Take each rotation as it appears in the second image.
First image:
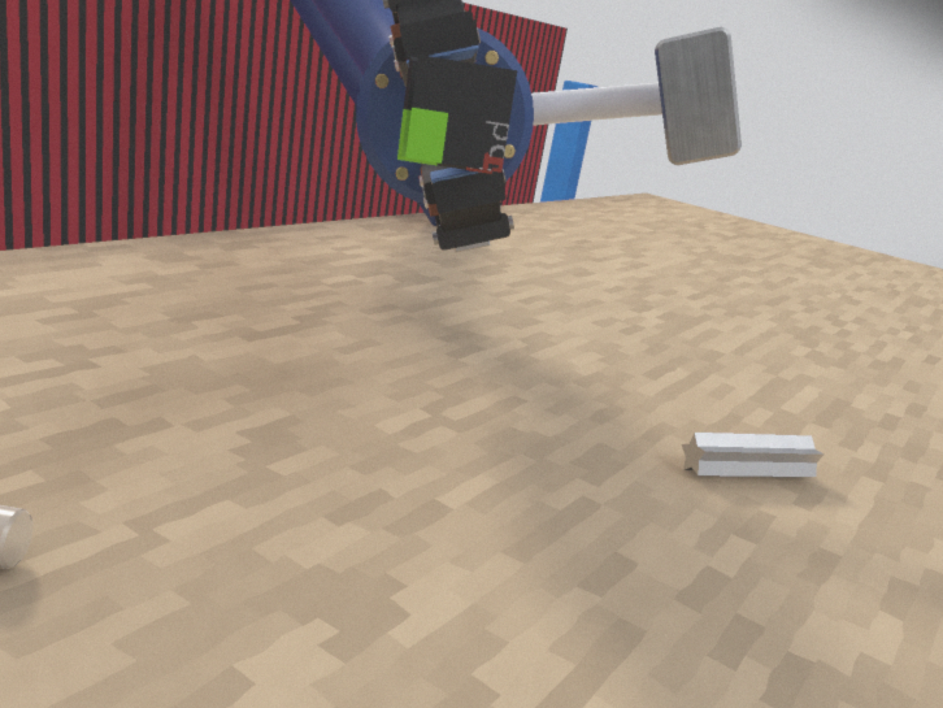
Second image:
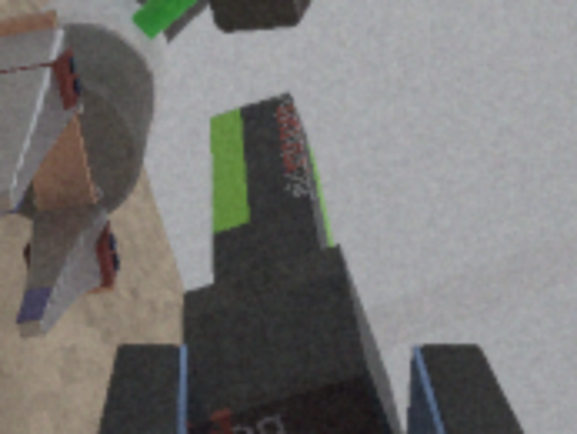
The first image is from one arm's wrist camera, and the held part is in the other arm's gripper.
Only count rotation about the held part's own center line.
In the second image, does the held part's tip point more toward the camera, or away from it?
Away

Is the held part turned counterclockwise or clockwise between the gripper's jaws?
Counterclockwise

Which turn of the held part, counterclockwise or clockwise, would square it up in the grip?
Clockwise
